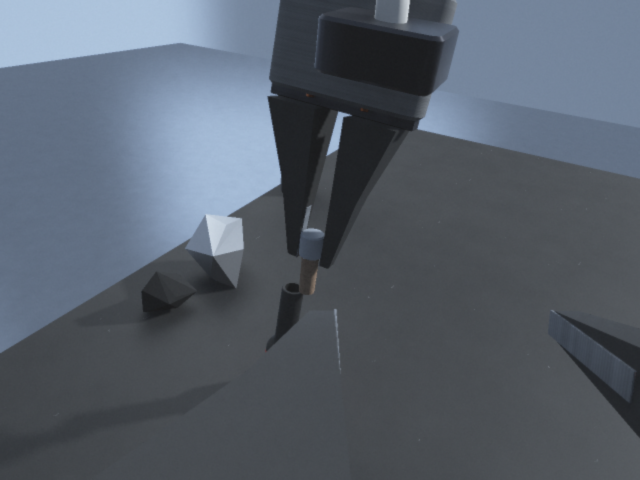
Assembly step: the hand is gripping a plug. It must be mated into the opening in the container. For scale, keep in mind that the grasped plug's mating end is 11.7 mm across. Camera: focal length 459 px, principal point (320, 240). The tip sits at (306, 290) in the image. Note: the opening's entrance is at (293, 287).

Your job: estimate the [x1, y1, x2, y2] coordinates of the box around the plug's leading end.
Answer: [298, 286, 314, 295]
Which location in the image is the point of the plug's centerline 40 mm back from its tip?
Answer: (312, 240)
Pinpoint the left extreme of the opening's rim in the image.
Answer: (285, 286)
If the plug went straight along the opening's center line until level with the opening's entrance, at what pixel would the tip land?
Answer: (306, 293)
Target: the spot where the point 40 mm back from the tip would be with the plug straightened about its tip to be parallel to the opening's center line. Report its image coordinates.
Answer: (315, 241)
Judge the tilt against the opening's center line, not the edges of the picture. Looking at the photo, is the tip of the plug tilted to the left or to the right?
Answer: To the right.
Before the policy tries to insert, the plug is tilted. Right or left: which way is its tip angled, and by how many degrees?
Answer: Right, 3 degrees
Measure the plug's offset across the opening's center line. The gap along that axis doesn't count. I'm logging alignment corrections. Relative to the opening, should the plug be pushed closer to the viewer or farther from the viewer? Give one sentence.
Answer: It should be pushed farther from the viewer.
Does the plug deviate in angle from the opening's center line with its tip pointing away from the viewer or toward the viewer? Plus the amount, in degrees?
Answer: toward, 1 degree
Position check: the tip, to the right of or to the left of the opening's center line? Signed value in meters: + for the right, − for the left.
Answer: 0.0096
